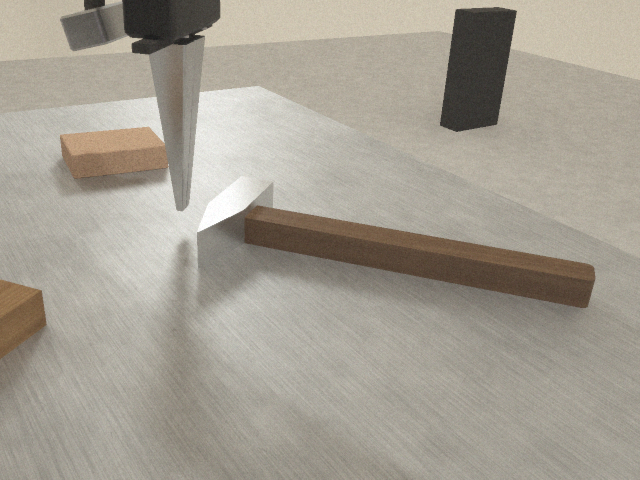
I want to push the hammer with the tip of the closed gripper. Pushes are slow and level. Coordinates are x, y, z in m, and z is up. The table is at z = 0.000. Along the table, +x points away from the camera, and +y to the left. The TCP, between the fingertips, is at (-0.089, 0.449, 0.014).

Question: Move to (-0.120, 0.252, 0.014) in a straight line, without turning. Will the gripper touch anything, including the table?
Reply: Yes.
